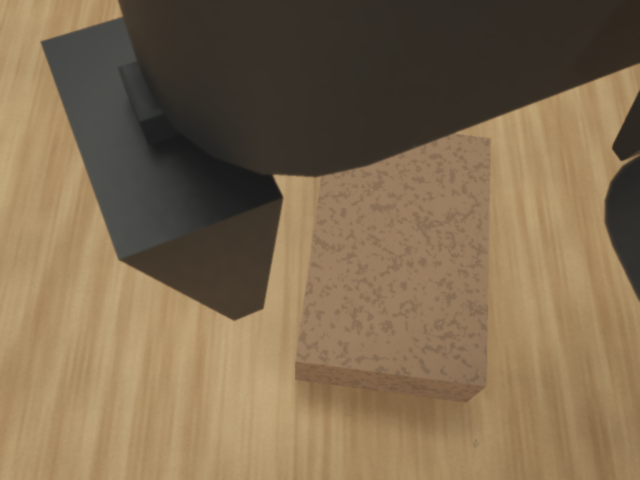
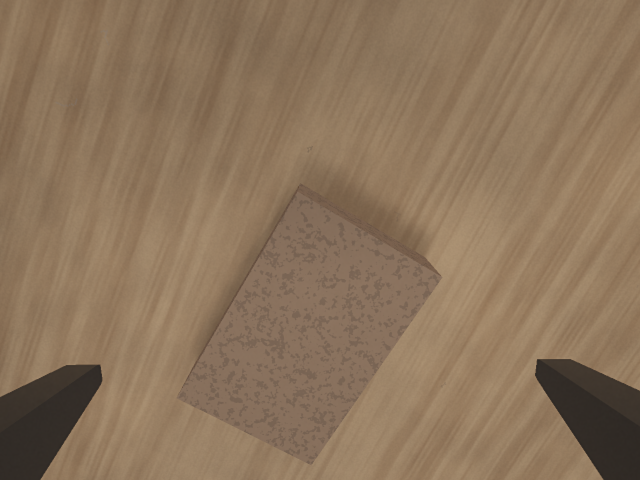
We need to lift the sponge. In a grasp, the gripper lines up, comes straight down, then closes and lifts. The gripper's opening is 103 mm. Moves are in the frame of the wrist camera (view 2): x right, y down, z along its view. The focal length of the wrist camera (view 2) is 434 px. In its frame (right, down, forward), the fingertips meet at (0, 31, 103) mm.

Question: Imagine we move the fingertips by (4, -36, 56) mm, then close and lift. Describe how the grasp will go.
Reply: It slips out as the fingers close.

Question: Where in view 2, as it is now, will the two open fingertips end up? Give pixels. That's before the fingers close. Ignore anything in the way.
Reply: (190, 228) and (471, 225)

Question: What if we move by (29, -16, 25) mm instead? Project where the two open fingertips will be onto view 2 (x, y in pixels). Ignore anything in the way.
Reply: (242, 292) and (590, 288)

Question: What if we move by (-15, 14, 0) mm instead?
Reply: (39, 432) and (474, 427)

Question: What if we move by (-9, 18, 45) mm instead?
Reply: (142, 385) and (444, 382)
